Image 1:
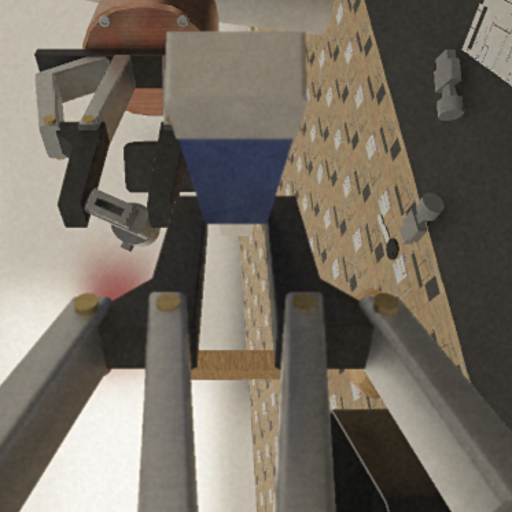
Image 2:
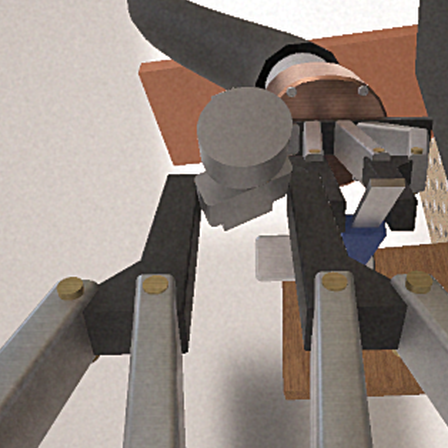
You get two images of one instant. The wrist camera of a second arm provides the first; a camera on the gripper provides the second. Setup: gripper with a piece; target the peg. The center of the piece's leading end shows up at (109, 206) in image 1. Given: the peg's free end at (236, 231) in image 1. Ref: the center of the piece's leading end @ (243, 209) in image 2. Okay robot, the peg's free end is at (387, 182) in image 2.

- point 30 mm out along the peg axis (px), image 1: (236, 245)
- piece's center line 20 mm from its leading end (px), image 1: (123, 216)
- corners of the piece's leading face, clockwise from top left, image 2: (213, 208), (261, 188), (273, 211), (224, 232)
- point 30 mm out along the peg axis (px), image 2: (419, 127)
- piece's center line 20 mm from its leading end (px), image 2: (243, 181)
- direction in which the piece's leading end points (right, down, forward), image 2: [-0.02, 0.33, 0.94]
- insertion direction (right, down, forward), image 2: [0.00, 0.37, 0.93]
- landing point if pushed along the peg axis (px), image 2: (243, 214)
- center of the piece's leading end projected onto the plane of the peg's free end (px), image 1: (106, 204)

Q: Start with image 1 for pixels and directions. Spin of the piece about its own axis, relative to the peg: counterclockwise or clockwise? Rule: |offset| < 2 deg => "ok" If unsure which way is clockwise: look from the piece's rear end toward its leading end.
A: counterclockwise

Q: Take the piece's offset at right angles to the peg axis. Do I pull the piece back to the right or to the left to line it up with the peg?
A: right

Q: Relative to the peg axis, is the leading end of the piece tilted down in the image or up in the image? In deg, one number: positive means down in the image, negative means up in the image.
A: 2

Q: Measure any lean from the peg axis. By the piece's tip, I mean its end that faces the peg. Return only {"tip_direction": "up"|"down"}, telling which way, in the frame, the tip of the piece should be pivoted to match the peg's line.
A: {"tip_direction": "up"}

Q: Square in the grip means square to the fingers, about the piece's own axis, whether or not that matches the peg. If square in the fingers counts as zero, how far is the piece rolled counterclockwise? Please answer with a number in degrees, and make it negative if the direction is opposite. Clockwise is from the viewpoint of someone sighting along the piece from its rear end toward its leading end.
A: 24

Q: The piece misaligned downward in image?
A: No

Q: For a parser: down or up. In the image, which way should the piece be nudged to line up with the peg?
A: down
